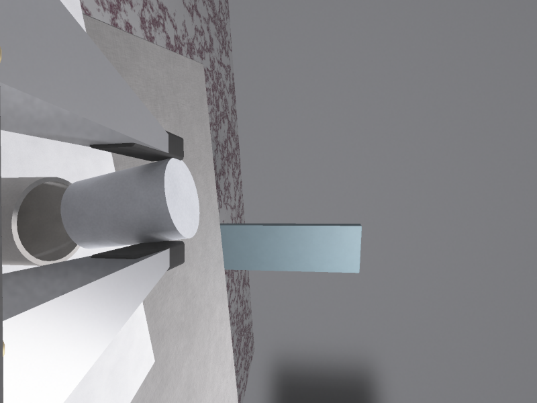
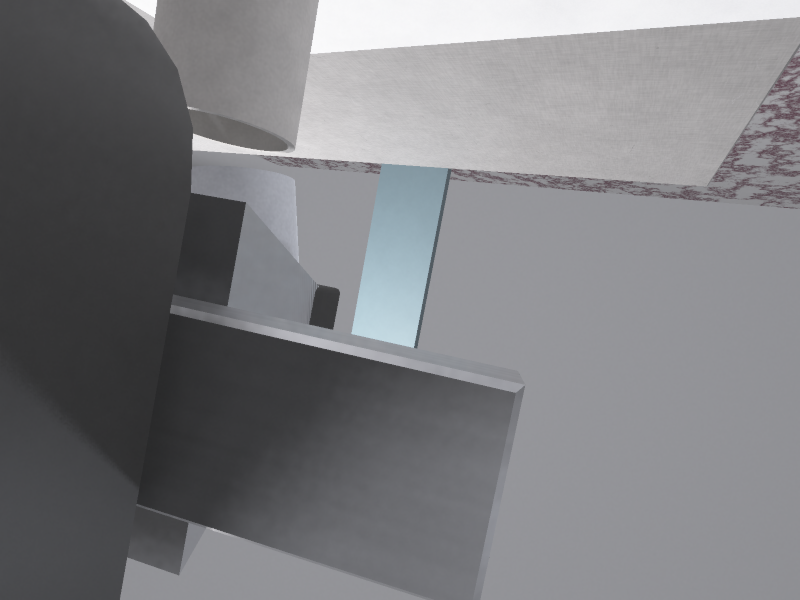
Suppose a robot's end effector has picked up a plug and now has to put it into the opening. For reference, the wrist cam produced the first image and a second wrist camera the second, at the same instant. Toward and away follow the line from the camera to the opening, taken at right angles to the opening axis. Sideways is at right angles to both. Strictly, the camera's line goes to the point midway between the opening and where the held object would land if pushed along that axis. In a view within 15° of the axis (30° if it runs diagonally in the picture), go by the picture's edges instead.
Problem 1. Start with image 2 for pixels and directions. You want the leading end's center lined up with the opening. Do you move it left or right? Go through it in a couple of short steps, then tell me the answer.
Leading end at (239, 177), opening at (224, 131)
Gap along the axis ≈ 9.0 mm
Pushed straight in, it lands at (245, 140)
Its miss has a component of 22.2 px right
Scale that way ≈ 4.62 px/mm
Offset = 22.2 / 4.62 = 4.8 mm
=> left
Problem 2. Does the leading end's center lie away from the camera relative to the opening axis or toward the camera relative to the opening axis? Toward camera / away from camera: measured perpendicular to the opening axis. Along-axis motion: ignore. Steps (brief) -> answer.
Image 2: leading end at (239, 177), opening at (224, 131)
Image 1: leading end at (89, 214), opening at (55, 220)
Let g be the gap along the axis, d the offset away from image 2's camera, and s the offset to the right in image 2
s ≈ 4.8 mm
In image 2 it looks 9.5 mm out along the axis: 0.98 g + 0.19 d = 9.5
In image 1 it looks -2.5 mm across the axis (down is positive): 0.49 d - 0.87 s = -2.5
Solving: g = 9.0 mm, d = 3.4 mm
=> away
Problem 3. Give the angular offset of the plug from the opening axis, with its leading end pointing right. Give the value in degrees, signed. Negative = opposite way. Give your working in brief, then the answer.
Leading end at (239, 177)
10 mm back along its center line: (239, 219)
If it were straight, that would be at (233, 218)
The difference has a component of 6.5 px right
At about 4.37 px/mm, that's 6.5 / 4.37 = 1.5 mm
Its back end leans asin(1.5 / 10) = 9° that way, so its leading end points left
=> -9
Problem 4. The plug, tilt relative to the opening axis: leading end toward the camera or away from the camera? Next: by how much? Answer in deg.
4° away
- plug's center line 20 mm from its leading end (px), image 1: (137, 205)
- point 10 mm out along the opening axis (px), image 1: (80, 221)
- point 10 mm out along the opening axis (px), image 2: (217, 175)
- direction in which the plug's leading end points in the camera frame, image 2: [0.02, -1.00, -0.08]
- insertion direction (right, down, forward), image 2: [0.18, -0.98, -0.09]
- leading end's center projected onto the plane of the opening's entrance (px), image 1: (67, 214)
